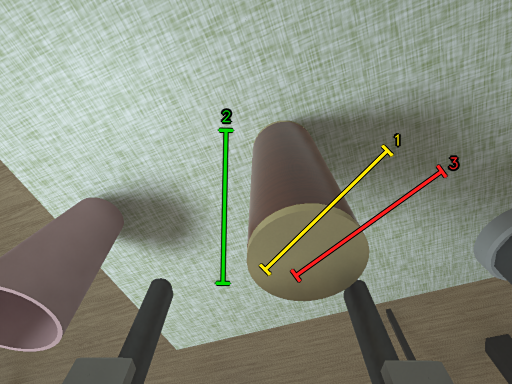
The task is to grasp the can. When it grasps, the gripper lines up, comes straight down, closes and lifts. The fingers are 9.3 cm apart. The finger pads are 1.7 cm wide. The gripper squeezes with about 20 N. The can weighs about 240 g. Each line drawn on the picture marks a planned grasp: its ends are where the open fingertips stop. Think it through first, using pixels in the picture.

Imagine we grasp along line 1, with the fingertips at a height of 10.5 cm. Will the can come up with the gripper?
Open fingertips: (265, 269) and (387, 150)
Way in: clear.
The fingers overlap it by 2.9 cm from their tips.
Width at the pads: 5.3 cm
Once gripped, the pads press on it about 5° from head-on.
Weight: about 240 g
Center of mass: (291, 187), 0.7 cm horizontally from the middle of where it's gripped
The pads can hold that.
Answer: Yes.
